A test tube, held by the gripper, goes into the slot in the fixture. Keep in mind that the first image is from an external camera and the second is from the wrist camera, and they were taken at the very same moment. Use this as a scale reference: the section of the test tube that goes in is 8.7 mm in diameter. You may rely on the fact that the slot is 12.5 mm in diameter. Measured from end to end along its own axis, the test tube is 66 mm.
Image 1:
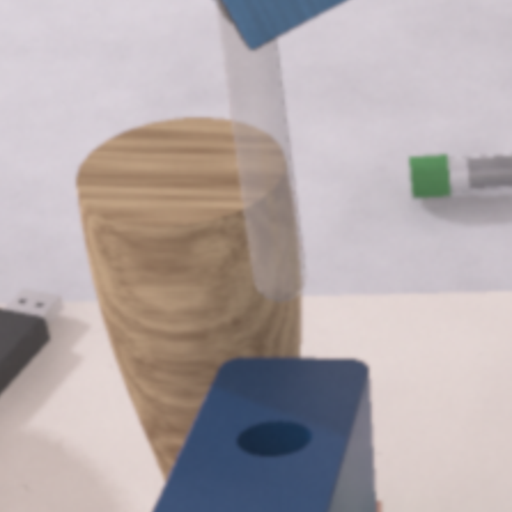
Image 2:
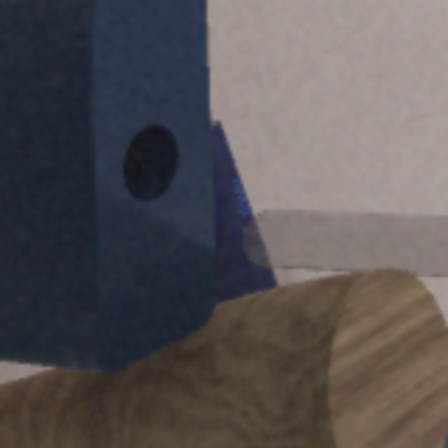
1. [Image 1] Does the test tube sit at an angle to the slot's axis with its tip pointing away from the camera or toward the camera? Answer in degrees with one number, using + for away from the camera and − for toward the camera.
-1.4
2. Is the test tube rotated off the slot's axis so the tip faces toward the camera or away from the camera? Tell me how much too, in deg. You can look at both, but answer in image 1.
1.4° toward
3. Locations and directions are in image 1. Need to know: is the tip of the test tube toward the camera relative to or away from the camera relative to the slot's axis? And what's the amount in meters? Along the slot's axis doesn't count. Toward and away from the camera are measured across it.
0.0106 m away
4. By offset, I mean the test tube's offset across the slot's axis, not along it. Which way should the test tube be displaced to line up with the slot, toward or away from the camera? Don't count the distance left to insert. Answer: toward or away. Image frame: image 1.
toward
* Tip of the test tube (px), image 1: (283, 298)
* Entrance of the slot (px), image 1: (274, 438)
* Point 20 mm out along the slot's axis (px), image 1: (265, 329)
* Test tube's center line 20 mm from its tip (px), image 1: (268, 185)
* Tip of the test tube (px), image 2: (248, 236)
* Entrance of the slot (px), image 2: (151, 162)
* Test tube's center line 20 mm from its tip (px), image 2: (357, 241)
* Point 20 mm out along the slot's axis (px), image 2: (247, 165)
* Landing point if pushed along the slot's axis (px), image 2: (149, 231)
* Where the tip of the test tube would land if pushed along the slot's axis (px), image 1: (291, 407)
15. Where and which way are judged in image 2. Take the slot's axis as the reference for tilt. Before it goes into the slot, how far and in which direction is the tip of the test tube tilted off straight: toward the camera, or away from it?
3.3° toward the camera
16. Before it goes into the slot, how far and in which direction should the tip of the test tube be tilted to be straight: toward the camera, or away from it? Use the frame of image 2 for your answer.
3.3° away from the camera
